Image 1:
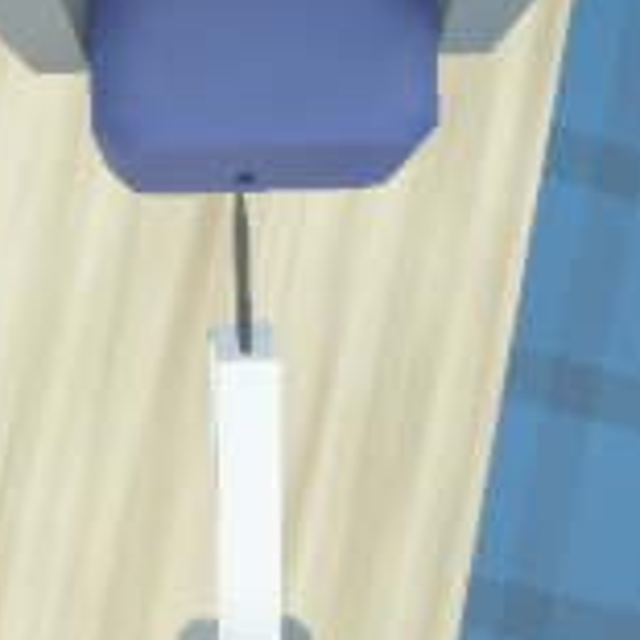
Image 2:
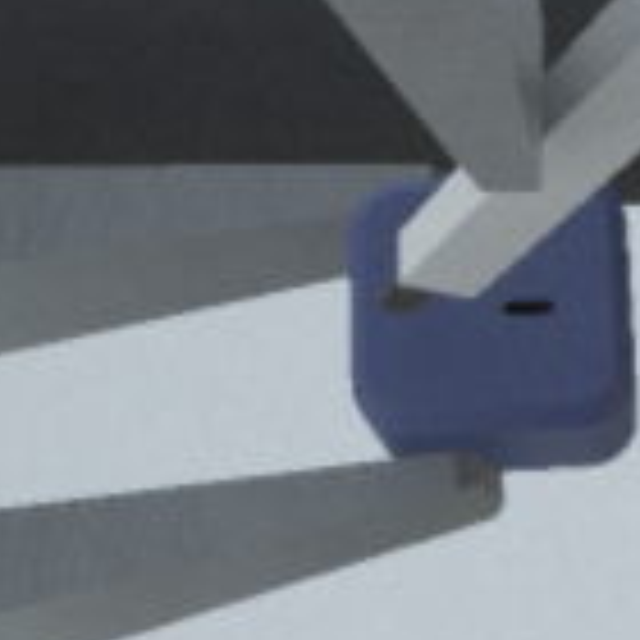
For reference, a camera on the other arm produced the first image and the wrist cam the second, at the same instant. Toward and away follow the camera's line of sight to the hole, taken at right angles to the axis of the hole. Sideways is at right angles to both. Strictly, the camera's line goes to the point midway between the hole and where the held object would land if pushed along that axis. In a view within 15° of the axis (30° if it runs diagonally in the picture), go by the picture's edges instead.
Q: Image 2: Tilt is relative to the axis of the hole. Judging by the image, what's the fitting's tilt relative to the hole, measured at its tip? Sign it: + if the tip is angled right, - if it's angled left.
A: -28°
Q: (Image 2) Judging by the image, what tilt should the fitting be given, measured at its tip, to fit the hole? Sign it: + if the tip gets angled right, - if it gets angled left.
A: 28°
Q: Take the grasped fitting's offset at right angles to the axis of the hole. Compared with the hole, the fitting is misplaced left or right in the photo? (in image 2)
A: Left
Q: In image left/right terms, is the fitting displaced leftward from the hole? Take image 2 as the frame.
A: Yes
